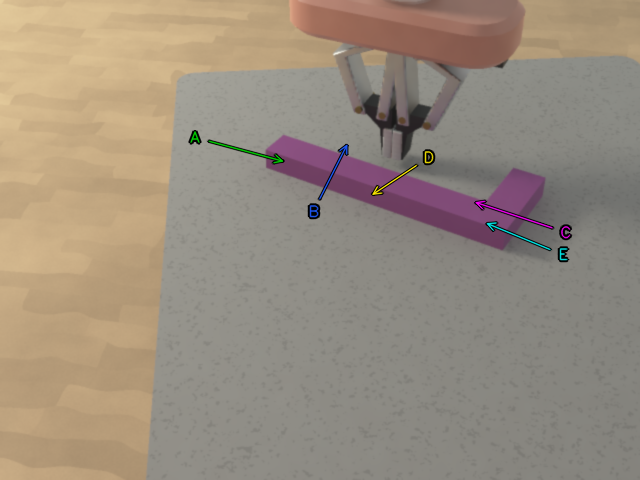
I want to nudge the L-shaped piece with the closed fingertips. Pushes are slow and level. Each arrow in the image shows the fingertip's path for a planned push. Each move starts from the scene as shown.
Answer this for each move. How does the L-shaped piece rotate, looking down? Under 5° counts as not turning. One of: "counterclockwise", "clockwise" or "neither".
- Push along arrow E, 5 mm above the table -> neither
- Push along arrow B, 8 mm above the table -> clockwise
